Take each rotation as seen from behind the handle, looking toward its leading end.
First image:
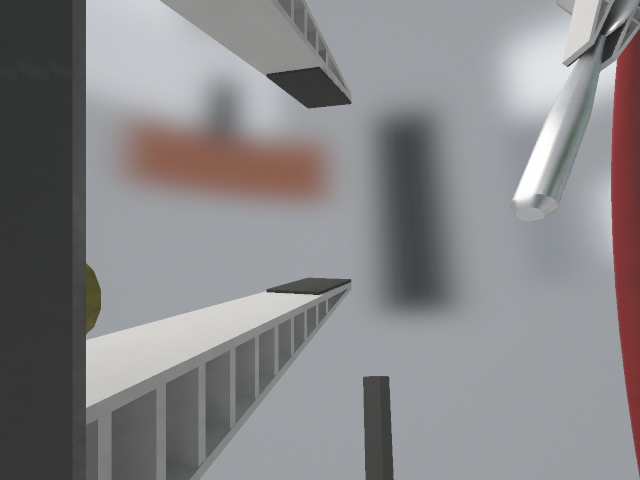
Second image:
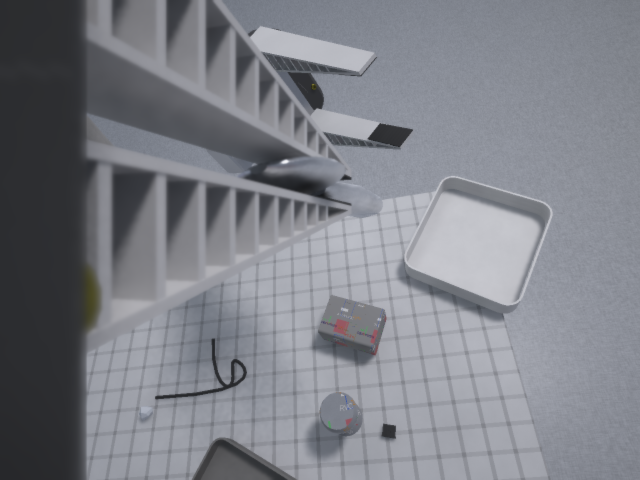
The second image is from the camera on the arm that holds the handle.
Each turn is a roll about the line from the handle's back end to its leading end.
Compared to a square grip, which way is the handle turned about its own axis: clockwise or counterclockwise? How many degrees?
Counterclockwise, 14.8°
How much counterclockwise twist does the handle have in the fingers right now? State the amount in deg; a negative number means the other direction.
+14.8
